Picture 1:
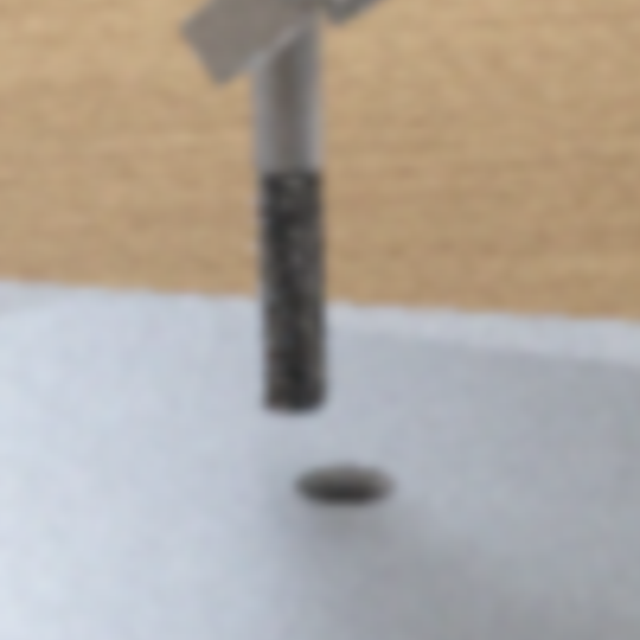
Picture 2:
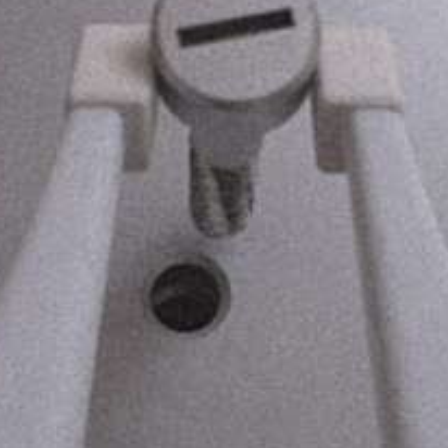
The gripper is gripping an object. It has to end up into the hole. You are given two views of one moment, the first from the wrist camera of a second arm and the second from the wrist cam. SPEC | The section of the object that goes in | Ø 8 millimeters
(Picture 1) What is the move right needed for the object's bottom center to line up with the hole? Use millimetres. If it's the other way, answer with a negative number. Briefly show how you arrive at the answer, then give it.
Bottom at (294, 403), hole at (345, 485)
Gap along the axis ≈ 6.3 mm
Pushed straight in, it lands at (294, 455)
Its miss has a component of 51.2 px left
Scale that way ≈ 9.05 px/mm
Offset = 51.2 / 9.05 = 5.7 mm
Answer: 5.7
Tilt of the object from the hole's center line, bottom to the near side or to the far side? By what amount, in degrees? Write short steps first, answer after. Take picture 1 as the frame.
If it were straight, the object would be seen about 68° from end-on
It's seen about 67° from end-on
Its rear end leans 68 - 67 = 1° to the near side, so its bottom points to the far side
Answer: far side, 1°
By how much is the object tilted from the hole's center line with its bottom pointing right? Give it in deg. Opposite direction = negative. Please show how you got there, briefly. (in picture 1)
Bottom at (294, 403)
30 mm back along its center line: (288, 148)
If it were straight, that would be at (293, 146)
The difference has a component of 5.3 px left
At about 9.26 px/mm, that's 5.3 / 9.26 = 0.6 mm
Its rear end leans asin(0.6 / 30) = 1° that way, so its bottom points right
Answer: 1
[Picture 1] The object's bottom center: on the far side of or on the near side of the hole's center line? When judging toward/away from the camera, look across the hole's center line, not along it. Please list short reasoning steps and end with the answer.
Picture 1: bottom at (294, 403), hole at (345, 485)
Picture 2: bottom at (220, 210), hole at (186, 295)
Let g be the gap along the axis, d the offset away from picture 1's camera, and s the offset to the right in picture 1
s ≈ -5.7 mm
In picture 1 it looks 9.1 mm out along the axis: 0.92 g + 0.4 d = 9.1
In picture 2 it looks 2.5 mm across the axis (right is positive): 0.75 d + 0.66 s = 2.5
Solving: g = 6.3 mm, d = 8.3 mm
Answer: far side
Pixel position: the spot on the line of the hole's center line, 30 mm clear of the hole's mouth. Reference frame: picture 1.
(346, 225)
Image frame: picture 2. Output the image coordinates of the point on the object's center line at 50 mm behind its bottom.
(234, 54)
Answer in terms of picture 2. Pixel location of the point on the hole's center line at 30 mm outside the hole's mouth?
(196, 230)
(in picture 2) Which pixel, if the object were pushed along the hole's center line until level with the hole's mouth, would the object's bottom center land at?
(217, 224)
